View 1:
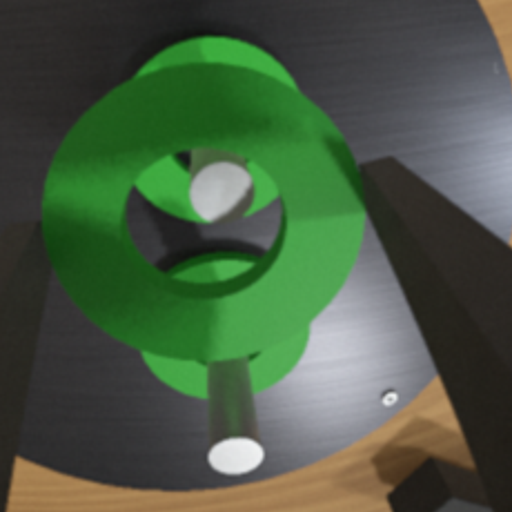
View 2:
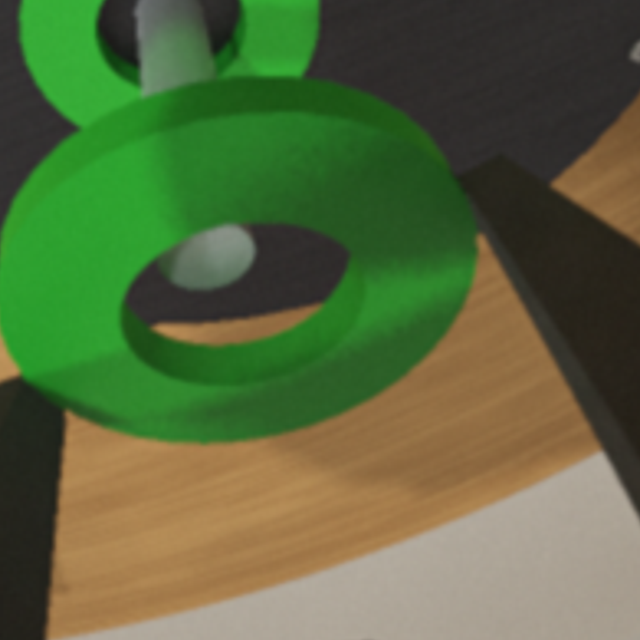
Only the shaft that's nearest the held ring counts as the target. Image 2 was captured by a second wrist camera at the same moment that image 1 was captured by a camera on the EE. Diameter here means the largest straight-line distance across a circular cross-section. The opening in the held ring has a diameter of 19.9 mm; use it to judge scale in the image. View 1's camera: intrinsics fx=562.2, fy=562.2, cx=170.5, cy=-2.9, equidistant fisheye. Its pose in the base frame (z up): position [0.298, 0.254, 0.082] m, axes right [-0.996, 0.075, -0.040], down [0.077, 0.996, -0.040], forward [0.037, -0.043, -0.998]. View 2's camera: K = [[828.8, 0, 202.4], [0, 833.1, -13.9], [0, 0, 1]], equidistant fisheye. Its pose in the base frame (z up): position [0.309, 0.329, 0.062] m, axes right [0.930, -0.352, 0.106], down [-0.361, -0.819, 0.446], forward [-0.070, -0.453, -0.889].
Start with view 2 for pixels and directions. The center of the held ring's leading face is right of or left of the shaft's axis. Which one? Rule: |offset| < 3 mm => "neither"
neither
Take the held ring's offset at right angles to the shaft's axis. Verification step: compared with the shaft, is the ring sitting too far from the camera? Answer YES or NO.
NO
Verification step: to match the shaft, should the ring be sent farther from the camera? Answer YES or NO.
YES
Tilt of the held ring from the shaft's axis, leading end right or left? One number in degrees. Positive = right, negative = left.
0
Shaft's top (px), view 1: (222, 193)
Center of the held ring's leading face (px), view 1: (203, 214)
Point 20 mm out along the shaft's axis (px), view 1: (232, 252)
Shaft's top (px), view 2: (205, 256)
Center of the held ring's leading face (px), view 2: (235, 269)
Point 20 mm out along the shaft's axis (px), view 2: (236, 445)
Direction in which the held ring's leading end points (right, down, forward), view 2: [-0.11, -0.44, 0.89]
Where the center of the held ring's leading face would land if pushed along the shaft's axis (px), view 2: (229, 237)
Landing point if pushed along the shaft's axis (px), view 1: (203, 204)
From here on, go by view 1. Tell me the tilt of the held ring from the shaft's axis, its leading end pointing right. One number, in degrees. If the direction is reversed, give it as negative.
0
